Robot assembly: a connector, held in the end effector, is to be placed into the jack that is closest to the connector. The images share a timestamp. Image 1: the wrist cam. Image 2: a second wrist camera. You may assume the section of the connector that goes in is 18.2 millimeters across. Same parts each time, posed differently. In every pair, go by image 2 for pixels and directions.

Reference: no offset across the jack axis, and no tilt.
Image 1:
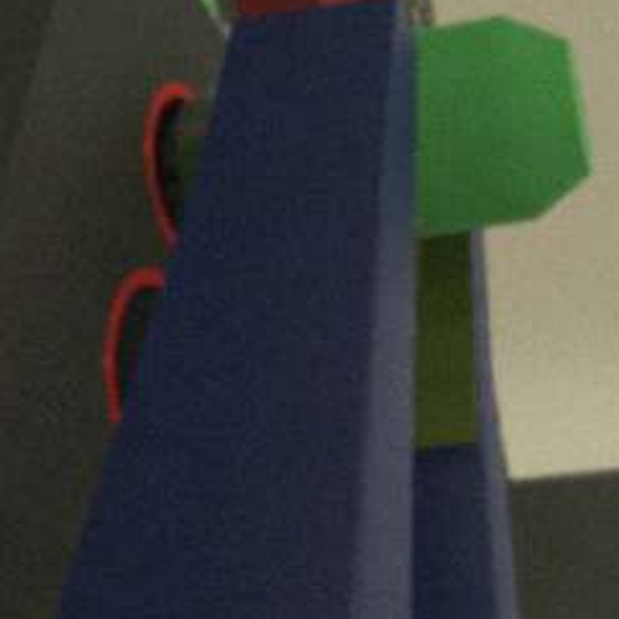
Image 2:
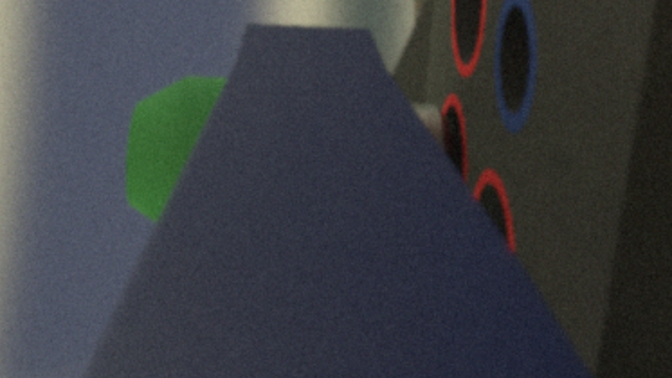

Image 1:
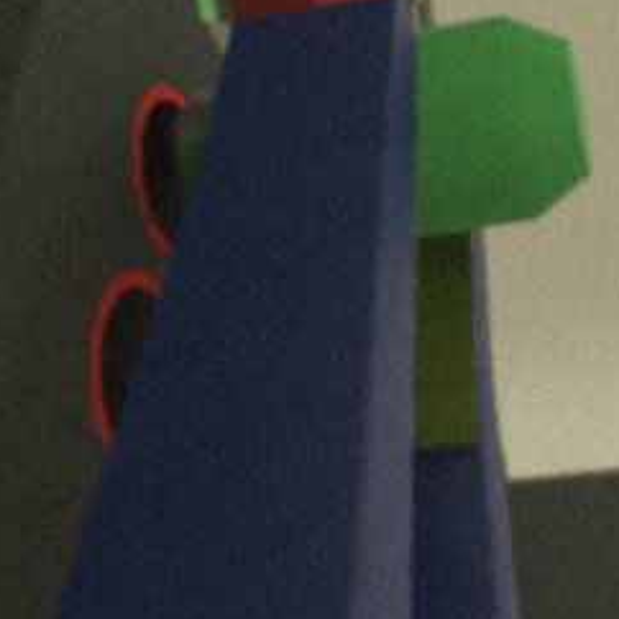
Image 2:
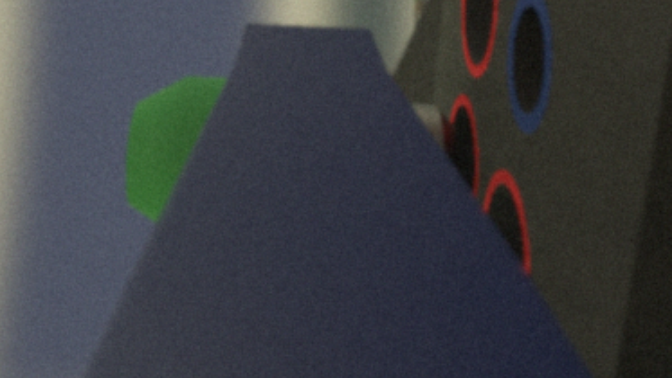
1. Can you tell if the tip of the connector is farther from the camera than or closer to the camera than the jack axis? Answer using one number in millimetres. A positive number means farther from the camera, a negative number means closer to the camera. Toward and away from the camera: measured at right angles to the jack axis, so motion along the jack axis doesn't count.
0

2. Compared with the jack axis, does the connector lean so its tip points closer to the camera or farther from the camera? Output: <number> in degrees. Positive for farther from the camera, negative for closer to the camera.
0

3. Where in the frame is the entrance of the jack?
[461, 165]

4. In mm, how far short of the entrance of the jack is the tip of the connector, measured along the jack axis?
2 mm

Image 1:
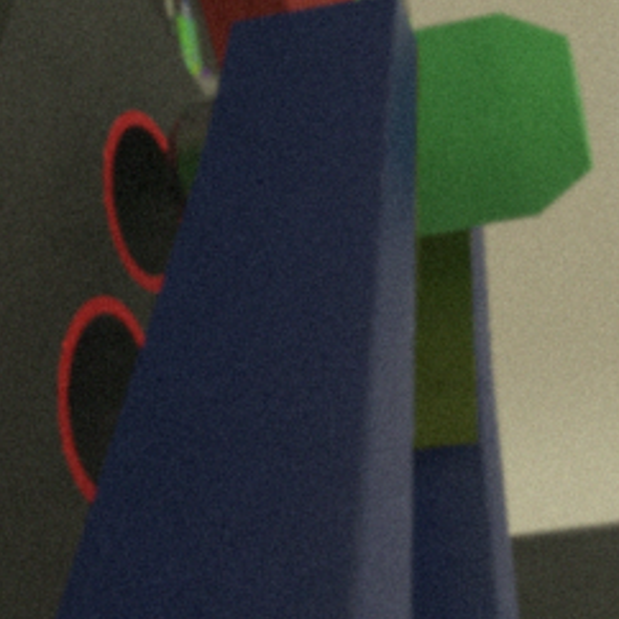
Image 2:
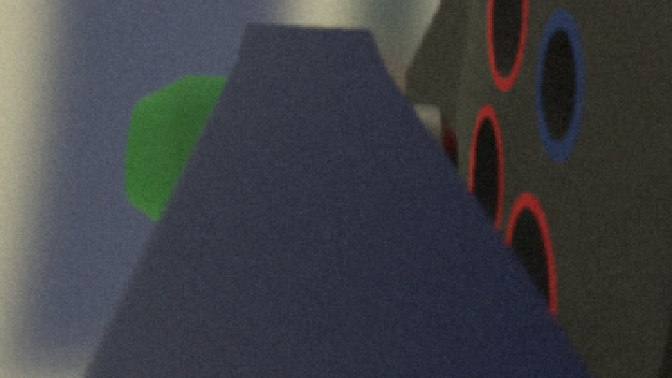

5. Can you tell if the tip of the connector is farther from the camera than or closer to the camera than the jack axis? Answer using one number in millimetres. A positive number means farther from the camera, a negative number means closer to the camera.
2

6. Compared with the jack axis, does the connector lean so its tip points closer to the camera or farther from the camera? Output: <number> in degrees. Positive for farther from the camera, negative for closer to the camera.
0

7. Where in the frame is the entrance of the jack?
[485, 178]

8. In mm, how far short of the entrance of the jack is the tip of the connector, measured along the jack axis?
5 mm

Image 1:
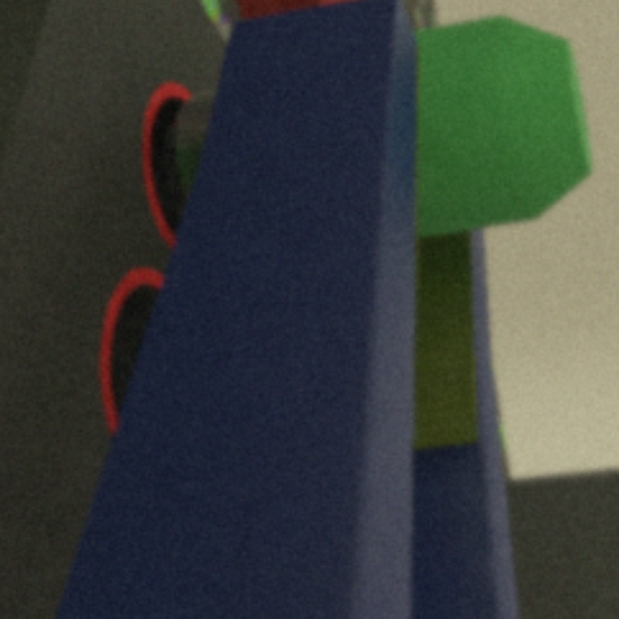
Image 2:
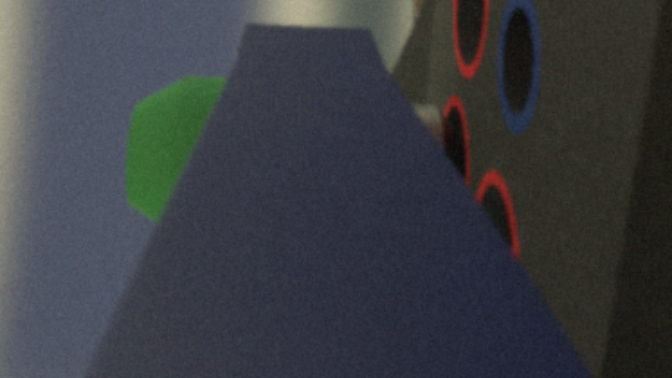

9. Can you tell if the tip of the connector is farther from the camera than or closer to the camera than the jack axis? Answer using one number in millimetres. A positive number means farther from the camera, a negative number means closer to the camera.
0

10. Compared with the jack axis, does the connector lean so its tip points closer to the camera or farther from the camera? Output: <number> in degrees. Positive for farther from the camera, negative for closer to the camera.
0

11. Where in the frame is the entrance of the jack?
[453, 166]

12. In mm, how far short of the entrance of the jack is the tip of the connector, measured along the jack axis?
1 mm

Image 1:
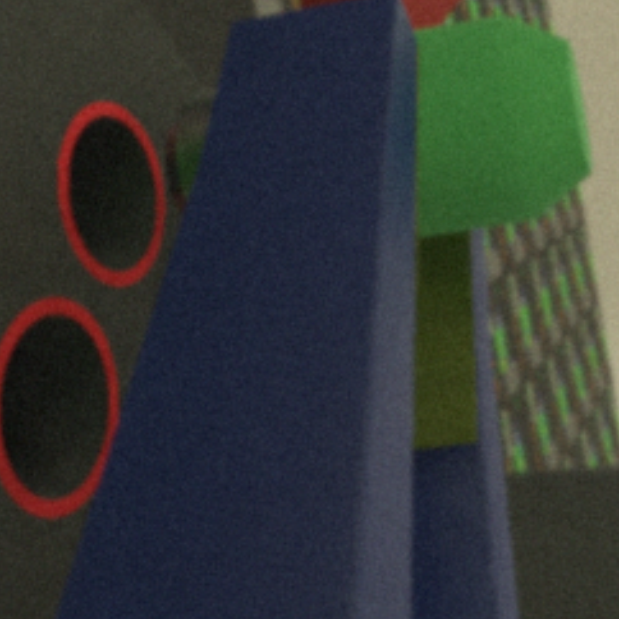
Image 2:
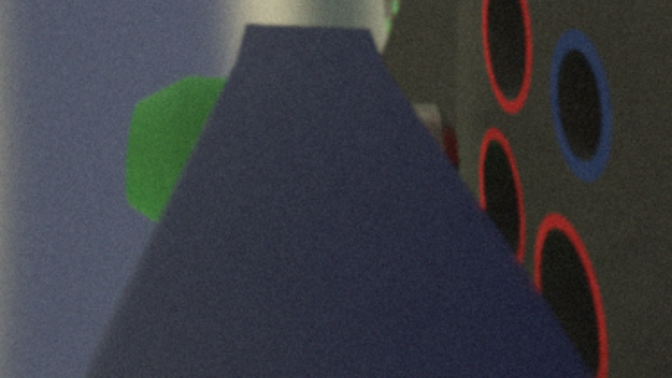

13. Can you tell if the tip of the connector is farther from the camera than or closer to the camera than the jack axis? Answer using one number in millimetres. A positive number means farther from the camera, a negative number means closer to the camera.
2

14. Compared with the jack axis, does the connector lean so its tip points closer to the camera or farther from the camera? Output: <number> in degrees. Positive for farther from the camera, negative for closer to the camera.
-1

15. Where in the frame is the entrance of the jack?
[500, 201]

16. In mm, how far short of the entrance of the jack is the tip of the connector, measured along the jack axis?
7 mm
